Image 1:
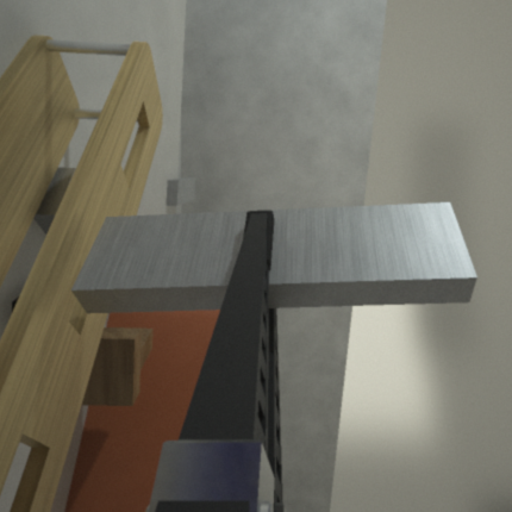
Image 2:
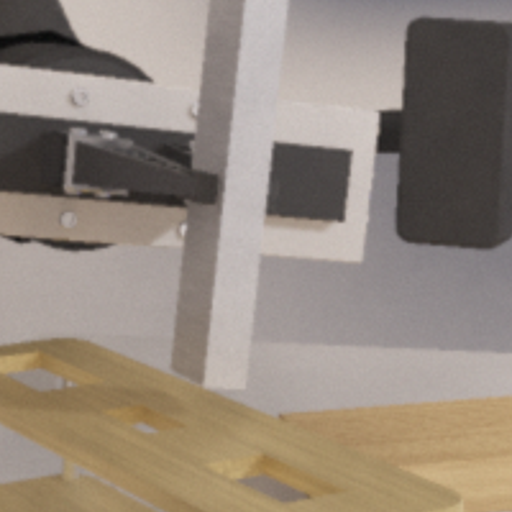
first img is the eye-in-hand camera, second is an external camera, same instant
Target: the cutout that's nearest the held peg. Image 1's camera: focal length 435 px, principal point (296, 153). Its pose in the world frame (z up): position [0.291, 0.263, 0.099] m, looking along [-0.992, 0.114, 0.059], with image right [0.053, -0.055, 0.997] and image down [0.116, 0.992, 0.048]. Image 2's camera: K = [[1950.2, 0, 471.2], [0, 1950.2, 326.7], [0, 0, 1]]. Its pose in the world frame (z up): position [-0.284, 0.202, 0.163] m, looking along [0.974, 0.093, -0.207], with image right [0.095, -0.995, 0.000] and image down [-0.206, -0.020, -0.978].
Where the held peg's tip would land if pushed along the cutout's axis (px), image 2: (207, 407)
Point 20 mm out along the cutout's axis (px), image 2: (141, 336)
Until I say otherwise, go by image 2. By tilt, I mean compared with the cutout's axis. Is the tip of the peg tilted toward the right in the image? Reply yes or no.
no
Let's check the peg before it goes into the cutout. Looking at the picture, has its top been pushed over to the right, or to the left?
Right
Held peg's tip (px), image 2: (207, 379)
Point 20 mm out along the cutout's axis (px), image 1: (154, 289)
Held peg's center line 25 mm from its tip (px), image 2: (218, 277)
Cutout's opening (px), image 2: (144, 418)
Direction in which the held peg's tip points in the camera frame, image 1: [-1.00, 0.05, 0.06]
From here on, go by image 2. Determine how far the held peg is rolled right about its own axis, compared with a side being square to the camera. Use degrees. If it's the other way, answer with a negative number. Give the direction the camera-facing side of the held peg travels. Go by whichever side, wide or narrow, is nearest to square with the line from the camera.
20
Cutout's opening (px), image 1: (88, 287)
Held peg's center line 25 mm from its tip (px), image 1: (184, 259)
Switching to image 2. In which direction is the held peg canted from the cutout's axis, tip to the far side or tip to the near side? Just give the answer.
Near side
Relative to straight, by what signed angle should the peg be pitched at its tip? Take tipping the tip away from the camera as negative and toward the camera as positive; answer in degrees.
-4°
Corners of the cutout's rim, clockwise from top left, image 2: (100, 411), (141, 404), (189, 426), (147, 433)
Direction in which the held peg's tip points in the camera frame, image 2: [-0.12, 0.99, 0.11]
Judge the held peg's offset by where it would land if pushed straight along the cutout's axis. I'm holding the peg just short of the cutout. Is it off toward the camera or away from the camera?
It's off away from the camera.
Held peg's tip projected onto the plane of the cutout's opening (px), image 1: (70, 261)
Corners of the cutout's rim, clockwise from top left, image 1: (96, 242), (104, 259), (80, 335), (68, 321)
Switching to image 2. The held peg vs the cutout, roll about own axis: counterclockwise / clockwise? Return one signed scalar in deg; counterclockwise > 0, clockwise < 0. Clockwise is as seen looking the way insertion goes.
-9
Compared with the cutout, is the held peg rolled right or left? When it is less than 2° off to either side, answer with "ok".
Left
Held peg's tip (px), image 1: (97, 262)
